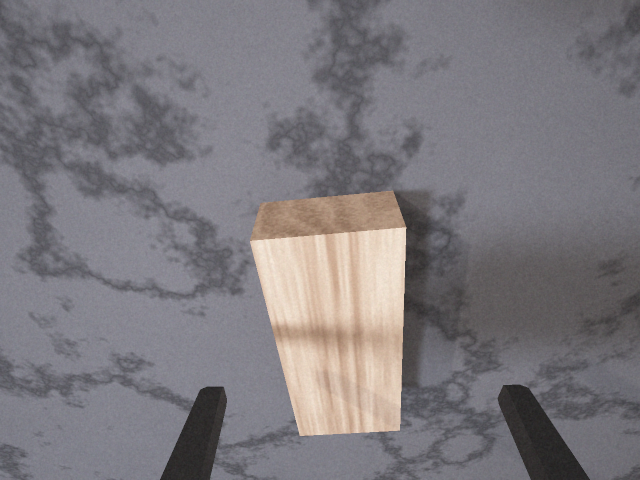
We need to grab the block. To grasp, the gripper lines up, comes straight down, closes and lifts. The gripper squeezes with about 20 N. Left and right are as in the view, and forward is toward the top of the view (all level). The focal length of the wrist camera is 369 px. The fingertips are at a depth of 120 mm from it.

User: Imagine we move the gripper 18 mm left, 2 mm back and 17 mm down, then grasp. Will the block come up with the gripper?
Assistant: No.

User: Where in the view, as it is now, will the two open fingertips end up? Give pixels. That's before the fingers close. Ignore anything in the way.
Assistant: [188, 355] and [431, 353]
